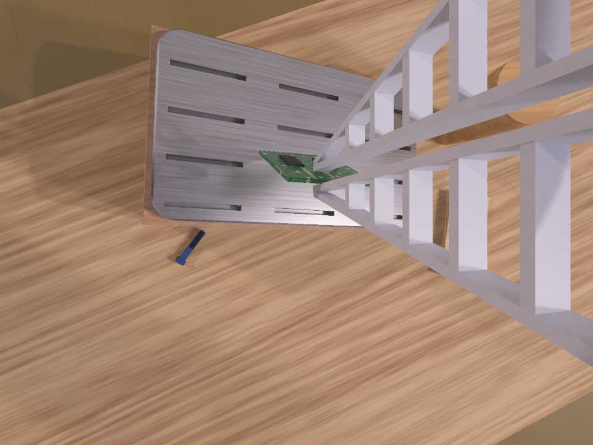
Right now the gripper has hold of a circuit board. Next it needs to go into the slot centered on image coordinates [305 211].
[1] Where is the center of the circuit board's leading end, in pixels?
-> x=296, y=155
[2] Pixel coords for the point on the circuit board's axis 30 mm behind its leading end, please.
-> x=326, y=177
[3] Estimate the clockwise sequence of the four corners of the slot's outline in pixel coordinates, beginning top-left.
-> x=274, y=207, x=334, y=211, x=334, y=215, x=274, y=212
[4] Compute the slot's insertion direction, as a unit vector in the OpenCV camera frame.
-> [-0.42, 0.00, 0.91]
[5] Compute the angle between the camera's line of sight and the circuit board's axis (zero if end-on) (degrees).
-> 25.4°
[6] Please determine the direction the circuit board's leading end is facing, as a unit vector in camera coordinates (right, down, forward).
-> [-0.35, -0.42, 0.84]
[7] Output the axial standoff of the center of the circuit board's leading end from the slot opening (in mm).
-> 25 mm
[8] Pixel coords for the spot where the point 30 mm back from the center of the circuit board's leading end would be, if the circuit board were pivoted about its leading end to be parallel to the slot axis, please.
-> x=333, y=140
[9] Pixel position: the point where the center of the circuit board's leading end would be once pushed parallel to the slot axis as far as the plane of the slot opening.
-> x=275, y=163
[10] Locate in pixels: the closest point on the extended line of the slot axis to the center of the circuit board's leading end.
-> x=330, y=210
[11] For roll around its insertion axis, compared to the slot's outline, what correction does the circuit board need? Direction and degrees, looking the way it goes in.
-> Clockwise 2.2°
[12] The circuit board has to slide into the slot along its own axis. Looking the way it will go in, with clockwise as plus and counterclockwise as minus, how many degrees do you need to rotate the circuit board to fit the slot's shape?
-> +2.2°
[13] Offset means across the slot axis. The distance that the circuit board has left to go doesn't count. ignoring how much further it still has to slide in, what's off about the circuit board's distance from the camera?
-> it's too close
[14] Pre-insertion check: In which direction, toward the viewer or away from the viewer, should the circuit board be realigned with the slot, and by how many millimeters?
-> Away from the viewer, 11 mm
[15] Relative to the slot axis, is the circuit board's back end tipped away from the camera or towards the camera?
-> Towards
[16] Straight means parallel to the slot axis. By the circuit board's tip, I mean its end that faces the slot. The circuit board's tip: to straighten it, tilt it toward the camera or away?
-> Toward, by 8.1°.
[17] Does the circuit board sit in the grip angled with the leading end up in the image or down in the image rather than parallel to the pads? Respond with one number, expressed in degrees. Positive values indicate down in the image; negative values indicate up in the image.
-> -24.6
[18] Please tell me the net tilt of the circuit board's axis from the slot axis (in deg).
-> 24.5°
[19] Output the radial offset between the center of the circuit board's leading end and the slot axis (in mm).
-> 28 mm
